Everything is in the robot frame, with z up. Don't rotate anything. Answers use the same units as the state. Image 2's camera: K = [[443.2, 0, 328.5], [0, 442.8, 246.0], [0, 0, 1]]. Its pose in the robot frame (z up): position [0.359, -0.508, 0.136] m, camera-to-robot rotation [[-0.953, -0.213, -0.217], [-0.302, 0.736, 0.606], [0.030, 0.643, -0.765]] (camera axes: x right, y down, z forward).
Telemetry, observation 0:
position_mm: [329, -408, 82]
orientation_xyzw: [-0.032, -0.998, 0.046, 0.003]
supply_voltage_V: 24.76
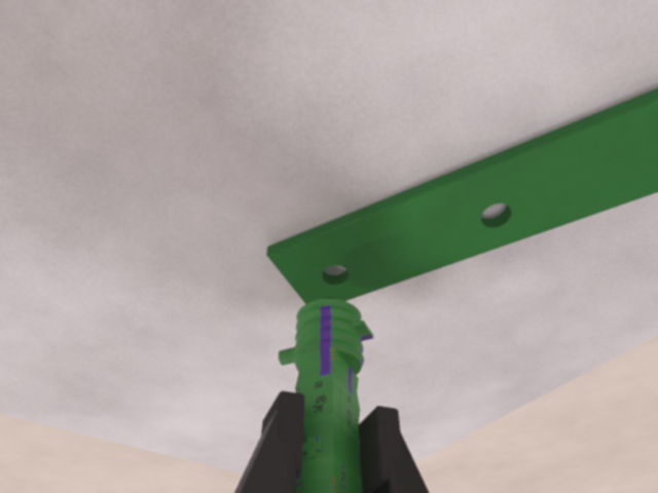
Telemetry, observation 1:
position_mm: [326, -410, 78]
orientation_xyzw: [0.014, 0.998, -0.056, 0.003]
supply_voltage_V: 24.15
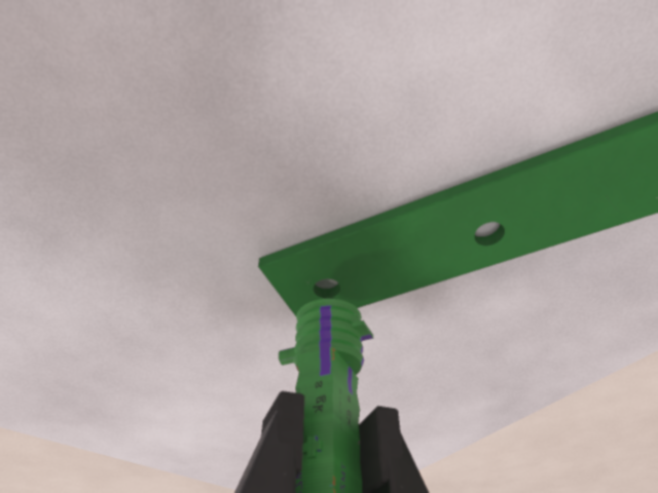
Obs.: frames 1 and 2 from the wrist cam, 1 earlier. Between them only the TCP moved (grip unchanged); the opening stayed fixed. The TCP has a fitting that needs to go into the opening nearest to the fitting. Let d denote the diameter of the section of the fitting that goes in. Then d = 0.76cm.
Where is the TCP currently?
[326, -410, 78]
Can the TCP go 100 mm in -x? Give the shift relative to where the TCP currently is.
[-100, 0, 0]
